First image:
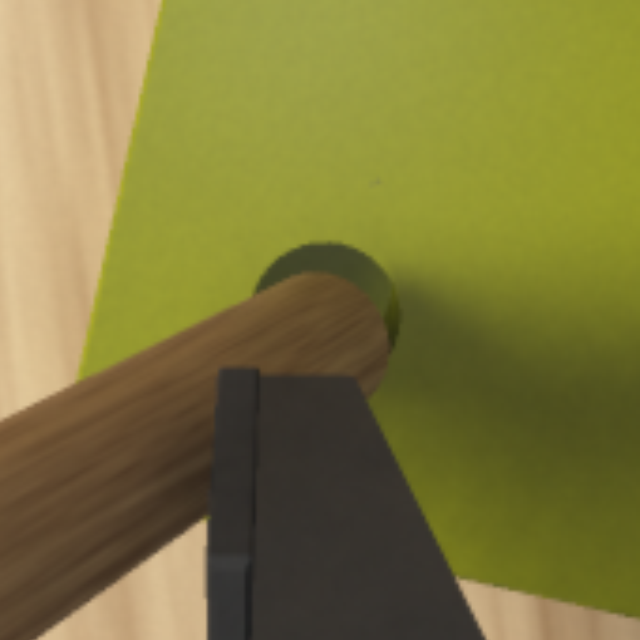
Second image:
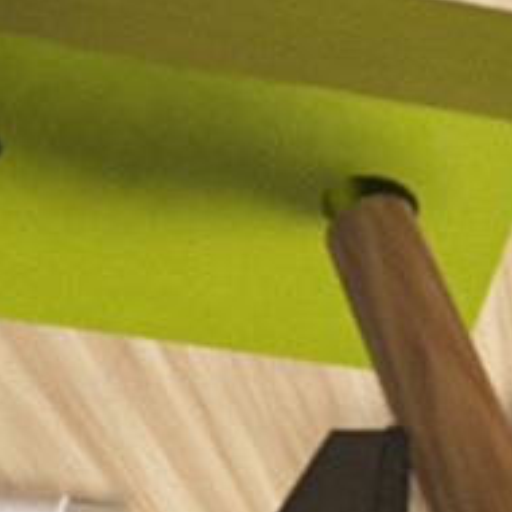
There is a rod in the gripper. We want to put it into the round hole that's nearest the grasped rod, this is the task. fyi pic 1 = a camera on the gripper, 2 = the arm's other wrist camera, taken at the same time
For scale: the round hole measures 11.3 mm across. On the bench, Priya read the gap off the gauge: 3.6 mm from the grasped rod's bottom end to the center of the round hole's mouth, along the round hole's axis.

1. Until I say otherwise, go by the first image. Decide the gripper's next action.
Swing the rod's tail end 21° right and 3° up in the image, pivoting on its tip. Shift the rod 1 mm up in the image. Then guide it straight in.
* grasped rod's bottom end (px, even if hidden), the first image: [324, 341]
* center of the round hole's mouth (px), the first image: [324, 316]
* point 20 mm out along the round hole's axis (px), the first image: [327, 368]
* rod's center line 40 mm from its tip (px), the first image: [63, 498]
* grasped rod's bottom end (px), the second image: [368, 224]
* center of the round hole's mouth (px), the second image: [370, 207]
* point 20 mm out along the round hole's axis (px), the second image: [357, 350]
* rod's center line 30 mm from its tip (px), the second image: [456, 434]
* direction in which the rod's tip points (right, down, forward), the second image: [-0.35, -0.68, 0.64]
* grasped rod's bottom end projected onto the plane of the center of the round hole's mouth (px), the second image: [370, 200]
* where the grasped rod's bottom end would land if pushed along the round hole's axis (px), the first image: [324, 332]
